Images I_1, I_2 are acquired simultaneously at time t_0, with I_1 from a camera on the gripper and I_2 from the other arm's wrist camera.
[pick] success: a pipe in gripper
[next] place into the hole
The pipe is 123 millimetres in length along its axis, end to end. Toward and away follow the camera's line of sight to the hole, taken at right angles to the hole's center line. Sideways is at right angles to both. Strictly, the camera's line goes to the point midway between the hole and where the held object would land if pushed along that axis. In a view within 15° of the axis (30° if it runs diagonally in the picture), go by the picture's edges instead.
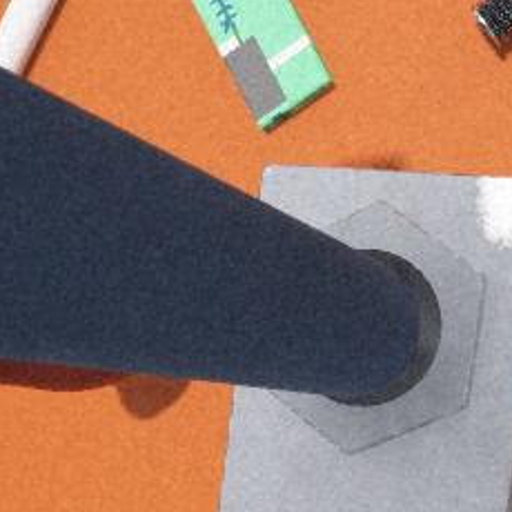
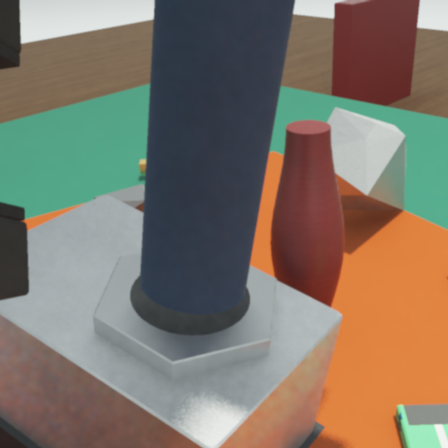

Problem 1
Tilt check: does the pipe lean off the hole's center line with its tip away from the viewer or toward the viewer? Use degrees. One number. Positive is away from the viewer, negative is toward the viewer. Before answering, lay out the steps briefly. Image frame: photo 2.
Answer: If it were straight, the pipe would be seen about 52° from end-on
It's seen about 58° from end-on
Its tail end leans 58 - 52 = 6° away from the viewer, so its tip points toward the viewer
Final answer: -6
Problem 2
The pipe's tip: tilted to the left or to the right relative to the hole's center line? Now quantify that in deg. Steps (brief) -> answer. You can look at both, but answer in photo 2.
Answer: Tip at (193, 283)
50 mm back along its center line: (215, 86)
If it were straight, that would be at (202, 91)
The difference has a component of 12.7 px to the right
At about 4.82 px/mm, that's 12.7 / 4.82 = 2.6 mm
Its tail end leans asin(2.6 / 50) = 3° that way, so its tip points to the left
Final answer: Left, 3 degrees
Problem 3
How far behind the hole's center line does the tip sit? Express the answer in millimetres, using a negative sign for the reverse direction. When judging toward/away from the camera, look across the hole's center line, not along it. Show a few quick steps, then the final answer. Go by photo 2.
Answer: Photo 2: tip at (193, 283), hole at (191, 294)
Photo 1: tip at (352, 328), hole at (363, 328)
Let g be the gap along the axis, d the offset away from photo 2's camera, and s the offset to the right in photo 2
s ≈ 0.5 mm
In photo 2 it looks 3.0 mm out along the axis: 0.78 g + 0.63 d = 3.0
In photo 1 it looks 0.9 mm across the axis (down is positive): 0.82 d - 0.57 s = 0.9
Solving: g = 2.7 mm, d = 1.4 mm
Final answer: 1.4
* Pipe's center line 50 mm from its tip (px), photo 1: (227, 290)
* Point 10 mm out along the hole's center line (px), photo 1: (350, 321)
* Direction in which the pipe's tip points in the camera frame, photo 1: [0.40, -0.02, 0.92]
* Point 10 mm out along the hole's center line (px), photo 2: (192, 263)
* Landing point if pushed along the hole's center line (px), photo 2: (193, 291)
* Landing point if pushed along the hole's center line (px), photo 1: (356, 329)
